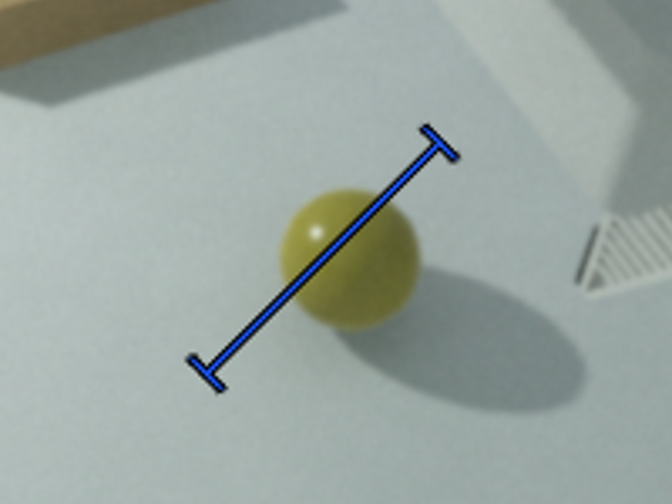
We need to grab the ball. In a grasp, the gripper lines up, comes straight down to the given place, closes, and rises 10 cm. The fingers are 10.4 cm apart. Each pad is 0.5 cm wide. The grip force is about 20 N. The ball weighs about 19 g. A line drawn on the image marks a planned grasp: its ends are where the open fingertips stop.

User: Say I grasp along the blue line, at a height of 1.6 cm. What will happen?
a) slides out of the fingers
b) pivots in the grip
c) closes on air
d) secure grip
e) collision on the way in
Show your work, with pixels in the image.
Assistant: Open fingertips: (206, 373) and (439, 143)
Way in: clear.
The fingers overlap it by 2.3 cm from their tips.
Width at the pads: 3.7 cm
Once gripped, the pads press on it about 20° from head-on.
Weight: about 19 g
Center of mass: (349, 258), 0.7 cm horizontally from the middle of where it's gripped
The pads can hold that.
Answer: d
